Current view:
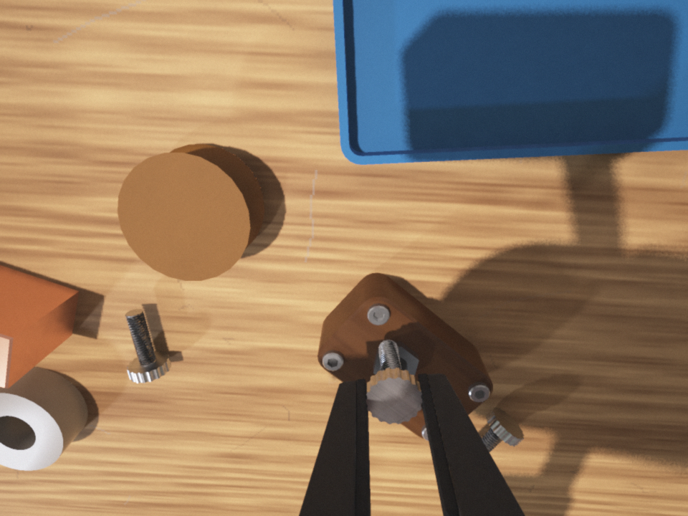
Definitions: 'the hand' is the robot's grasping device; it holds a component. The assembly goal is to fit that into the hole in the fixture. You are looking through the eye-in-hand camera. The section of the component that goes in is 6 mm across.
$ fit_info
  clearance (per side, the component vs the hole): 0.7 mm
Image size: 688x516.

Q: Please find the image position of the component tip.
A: [388, 347]
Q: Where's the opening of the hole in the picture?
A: [396, 366]
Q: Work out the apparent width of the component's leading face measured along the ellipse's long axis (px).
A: 19
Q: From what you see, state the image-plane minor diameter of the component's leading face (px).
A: 16
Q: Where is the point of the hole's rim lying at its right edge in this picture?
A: [407, 365]
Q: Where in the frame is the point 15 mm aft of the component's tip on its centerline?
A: [391, 378]
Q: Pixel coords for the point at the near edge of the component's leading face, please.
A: [387, 339]
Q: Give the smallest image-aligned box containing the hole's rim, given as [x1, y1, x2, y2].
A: [384, 356, 407, 376]
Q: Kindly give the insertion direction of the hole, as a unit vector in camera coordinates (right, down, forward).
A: [0.04, -0.36, 0.93]
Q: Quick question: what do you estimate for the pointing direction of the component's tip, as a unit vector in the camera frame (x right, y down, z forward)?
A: [0.04, -0.36, 0.93]
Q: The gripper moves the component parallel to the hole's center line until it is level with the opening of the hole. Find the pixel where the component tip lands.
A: [387, 342]
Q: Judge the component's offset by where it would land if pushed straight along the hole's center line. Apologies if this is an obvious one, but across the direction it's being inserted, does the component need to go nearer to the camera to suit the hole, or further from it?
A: further
